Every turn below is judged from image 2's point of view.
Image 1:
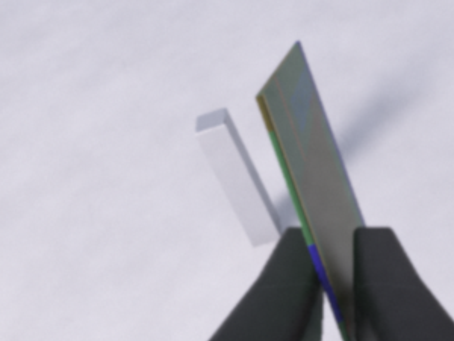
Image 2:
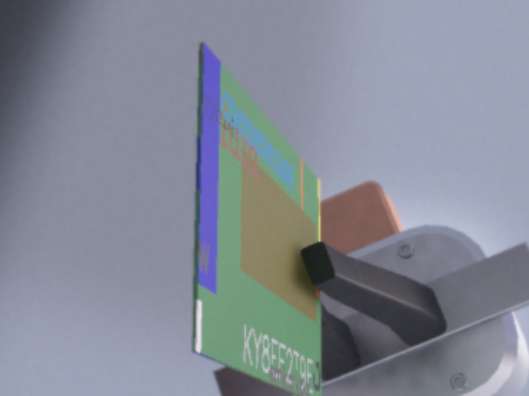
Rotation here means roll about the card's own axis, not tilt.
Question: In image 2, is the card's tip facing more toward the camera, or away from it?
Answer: toward

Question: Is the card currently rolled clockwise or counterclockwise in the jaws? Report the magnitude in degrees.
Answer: clockwise, 20 degrees
